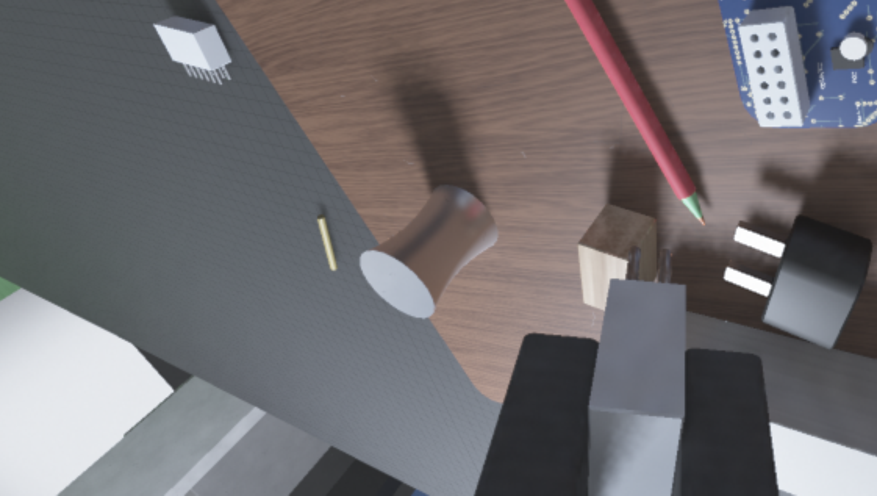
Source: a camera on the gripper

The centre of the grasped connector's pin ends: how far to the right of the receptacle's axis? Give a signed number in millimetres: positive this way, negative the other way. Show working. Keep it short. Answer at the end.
Leading end at (645, 307), receptacle at (771, 77)
Gap along the axis ≈ 88.1 mm
Pushed straight in, it lands at (770, 74)
Its miss has a component of 2.1 px to the left
Scale that way ≈ 3.51 px/mm
Offset = 2.1 / 3.51 = 0.6 mm
Final answer: -0.6
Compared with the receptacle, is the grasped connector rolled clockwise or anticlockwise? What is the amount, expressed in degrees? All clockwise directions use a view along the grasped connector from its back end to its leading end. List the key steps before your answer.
Across its leading end, its midline runs from (625, 306) to (665, 309)
Matched to the receptacle, that would run from (626, 311) to (665, 304)
So it's rolled about 19° clockwise
Final answer: Clockwise, 19°
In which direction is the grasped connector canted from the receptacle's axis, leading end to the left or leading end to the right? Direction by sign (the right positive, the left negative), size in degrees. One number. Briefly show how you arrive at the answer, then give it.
Leading end at (645, 307)
30 mm back along its center line: (630, 480)
If it were straight, that would be at (556, 475)
The difference has a component of 67.7 px to the right
At about 7.65 px/mm, that's 67.7 / 7.65 = 8.8 mm
Its back end leans asin(8.8 / 30) = 17° that way, so its leading end points to the left
Final answer: -17
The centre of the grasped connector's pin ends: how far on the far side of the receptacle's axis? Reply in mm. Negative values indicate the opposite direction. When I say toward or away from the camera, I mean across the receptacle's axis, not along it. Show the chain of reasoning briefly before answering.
Leading end at (645, 307), receptacle at (771, 77)
Gap along the axis ≈ 88.1 mm
Pushed straight in, it lands at (770, 74)
Its miss has a component of 2.2 px nearer to the camera
Scale that way ≈ 3.0 px/mm
Offset = 2.2 / 3.0 = 0.7 mm
Final answer: -0.7
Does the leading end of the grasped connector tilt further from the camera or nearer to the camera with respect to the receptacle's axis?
Further
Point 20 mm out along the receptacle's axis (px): (752, 113)
